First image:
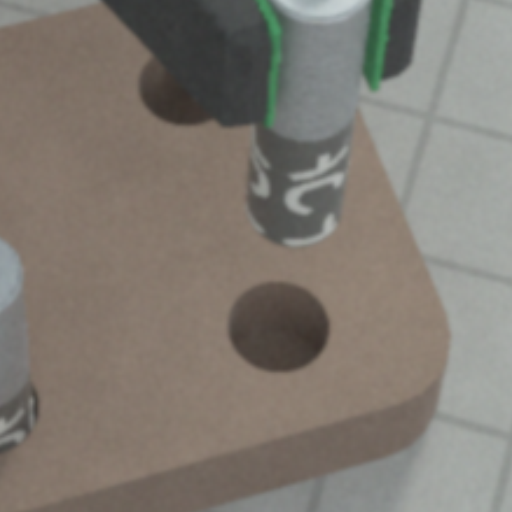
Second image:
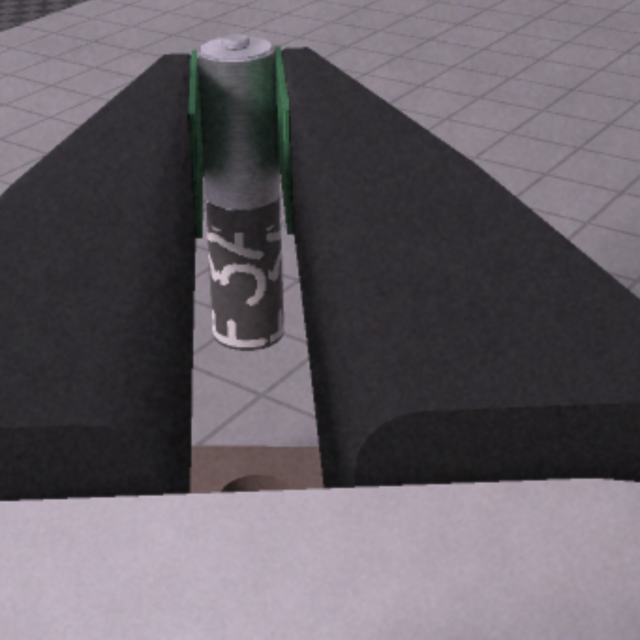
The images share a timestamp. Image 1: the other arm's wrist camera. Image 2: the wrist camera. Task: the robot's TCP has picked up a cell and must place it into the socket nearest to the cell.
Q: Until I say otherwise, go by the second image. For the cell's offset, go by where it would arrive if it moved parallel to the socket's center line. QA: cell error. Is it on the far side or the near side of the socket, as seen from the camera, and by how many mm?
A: Far side, 0.7 mm
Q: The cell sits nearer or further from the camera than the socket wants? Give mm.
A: Further, 0.7 mm.
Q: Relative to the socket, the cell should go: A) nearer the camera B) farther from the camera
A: A
